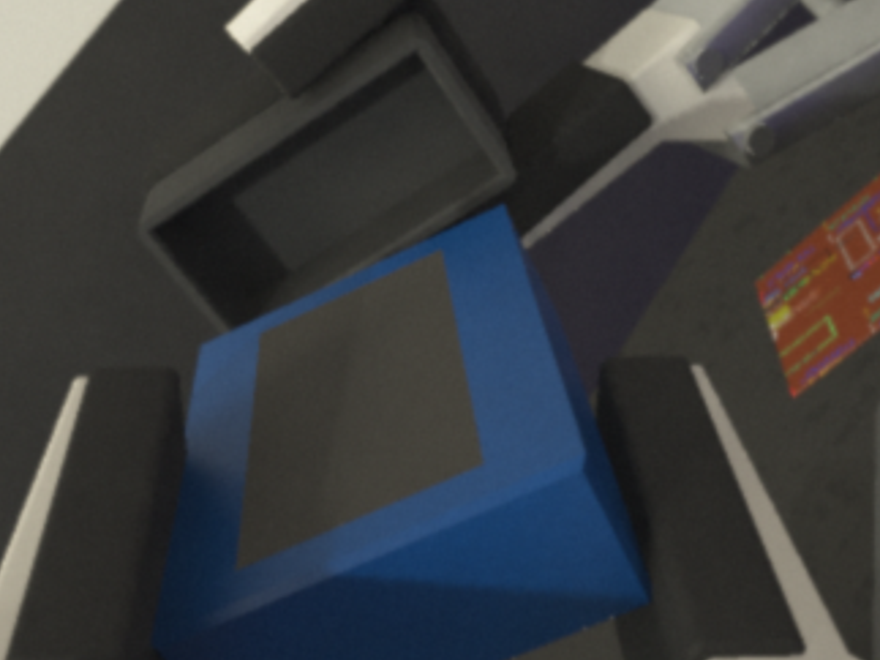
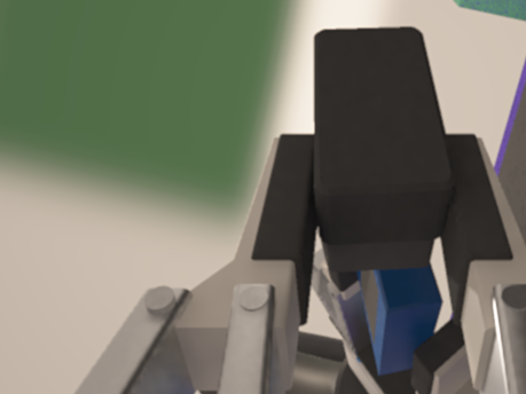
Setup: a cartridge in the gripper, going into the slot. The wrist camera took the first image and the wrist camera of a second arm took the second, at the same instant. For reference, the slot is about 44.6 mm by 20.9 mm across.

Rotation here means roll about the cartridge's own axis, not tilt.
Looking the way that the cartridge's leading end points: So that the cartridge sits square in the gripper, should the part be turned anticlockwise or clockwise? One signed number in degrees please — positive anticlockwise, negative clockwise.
-26

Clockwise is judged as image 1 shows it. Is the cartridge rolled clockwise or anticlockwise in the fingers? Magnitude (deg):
26° anticlockwise

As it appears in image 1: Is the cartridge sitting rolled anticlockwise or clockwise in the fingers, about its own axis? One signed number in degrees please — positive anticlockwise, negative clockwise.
26
